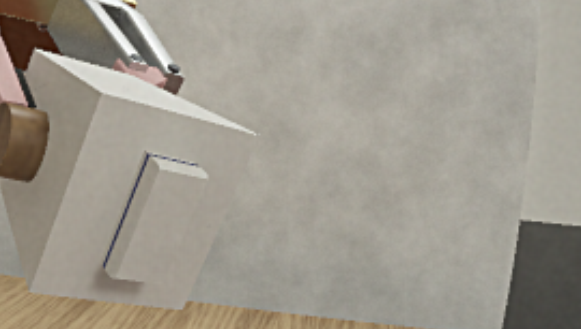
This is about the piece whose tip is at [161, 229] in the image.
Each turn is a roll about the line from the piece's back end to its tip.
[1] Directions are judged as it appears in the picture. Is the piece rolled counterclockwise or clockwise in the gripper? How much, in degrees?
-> Clockwise, 2°

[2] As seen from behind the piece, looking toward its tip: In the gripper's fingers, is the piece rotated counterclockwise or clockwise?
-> Counterclockwise

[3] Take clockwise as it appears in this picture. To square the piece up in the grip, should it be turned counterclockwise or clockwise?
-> Counterclockwise
